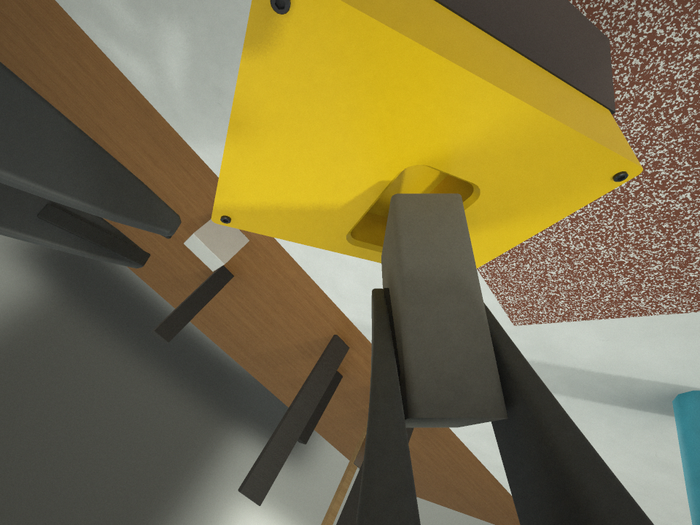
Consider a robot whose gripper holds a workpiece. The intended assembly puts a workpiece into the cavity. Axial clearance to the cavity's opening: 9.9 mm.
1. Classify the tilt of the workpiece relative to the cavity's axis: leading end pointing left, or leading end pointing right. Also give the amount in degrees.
0.0°
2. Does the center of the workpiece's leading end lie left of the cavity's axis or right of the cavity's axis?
right
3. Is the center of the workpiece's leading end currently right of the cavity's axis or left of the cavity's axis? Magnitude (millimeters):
3.0 mm right
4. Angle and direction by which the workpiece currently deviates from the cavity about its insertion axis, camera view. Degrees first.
25.5° counterclockwise
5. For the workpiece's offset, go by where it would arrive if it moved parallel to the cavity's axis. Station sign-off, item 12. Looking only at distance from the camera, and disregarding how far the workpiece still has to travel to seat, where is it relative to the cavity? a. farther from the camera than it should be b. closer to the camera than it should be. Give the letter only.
b
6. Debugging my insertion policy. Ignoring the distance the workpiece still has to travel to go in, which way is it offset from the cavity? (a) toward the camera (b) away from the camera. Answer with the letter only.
a
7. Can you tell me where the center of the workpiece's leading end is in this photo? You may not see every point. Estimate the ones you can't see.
(415, 231)
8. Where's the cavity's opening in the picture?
(406, 218)
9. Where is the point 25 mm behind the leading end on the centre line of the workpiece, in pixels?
(422, 292)
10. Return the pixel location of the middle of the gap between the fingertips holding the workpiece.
(421, 292)
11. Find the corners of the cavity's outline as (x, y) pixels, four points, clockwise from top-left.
(411, 164), (482, 191), (403, 255), (345, 241)
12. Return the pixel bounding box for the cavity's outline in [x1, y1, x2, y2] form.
[345, 164, 482, 255]
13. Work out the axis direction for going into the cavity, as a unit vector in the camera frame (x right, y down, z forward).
[0.00, -0.87, 0.49]
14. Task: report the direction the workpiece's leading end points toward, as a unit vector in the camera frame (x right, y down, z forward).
[0.00, -0.87, 0.49]
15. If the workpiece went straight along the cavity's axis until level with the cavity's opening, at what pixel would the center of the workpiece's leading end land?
(413, 211)
